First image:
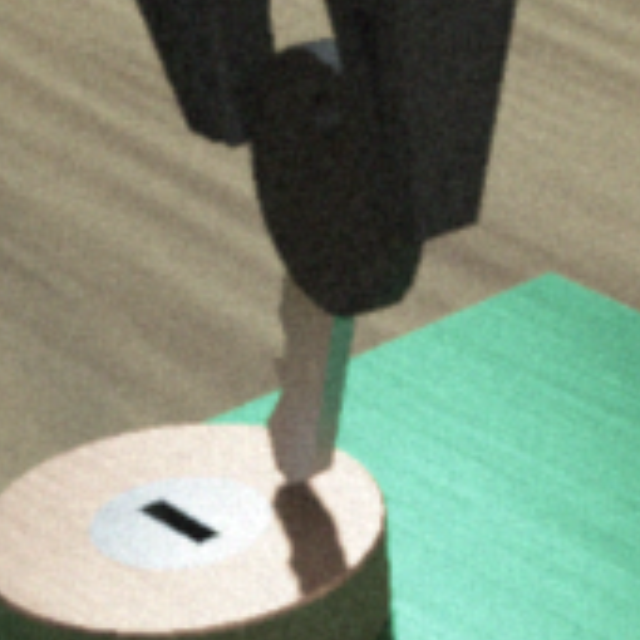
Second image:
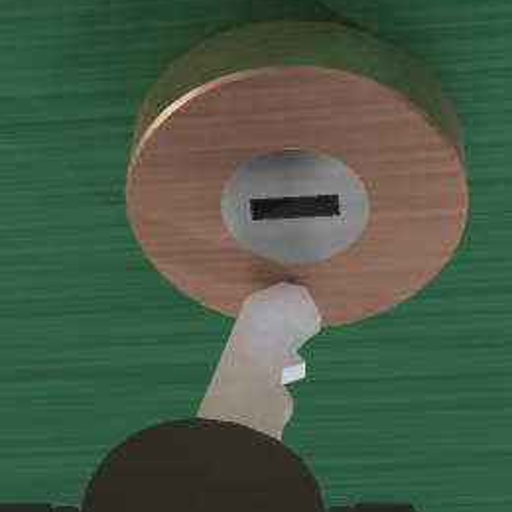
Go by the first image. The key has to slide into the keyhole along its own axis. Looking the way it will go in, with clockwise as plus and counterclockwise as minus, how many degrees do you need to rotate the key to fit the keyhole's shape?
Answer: -9°
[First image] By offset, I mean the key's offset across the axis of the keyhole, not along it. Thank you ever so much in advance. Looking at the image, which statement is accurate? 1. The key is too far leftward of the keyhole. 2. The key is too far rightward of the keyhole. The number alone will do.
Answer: 2
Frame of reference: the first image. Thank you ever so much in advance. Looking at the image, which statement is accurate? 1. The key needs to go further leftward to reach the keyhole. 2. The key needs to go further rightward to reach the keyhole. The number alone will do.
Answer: 1
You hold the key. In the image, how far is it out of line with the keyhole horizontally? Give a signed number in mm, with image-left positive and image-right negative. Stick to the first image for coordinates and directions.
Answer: -9 mm
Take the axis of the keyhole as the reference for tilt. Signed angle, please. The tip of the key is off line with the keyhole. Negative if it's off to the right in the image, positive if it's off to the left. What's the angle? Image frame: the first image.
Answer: 9°
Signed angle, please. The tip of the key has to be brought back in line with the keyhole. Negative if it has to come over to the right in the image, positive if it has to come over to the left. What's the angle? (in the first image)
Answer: -9°
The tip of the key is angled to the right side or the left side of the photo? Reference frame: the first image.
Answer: It is angled to the left side.
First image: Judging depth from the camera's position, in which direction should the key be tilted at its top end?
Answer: Away from the camera's position
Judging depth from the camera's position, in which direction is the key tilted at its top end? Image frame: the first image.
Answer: Toward the camera's position
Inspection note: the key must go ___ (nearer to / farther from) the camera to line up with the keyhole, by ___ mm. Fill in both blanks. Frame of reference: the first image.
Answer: Nearer to, 5 mm
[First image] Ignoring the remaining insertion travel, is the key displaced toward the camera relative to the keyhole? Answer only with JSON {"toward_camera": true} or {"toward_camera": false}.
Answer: {"toward_camera": false}
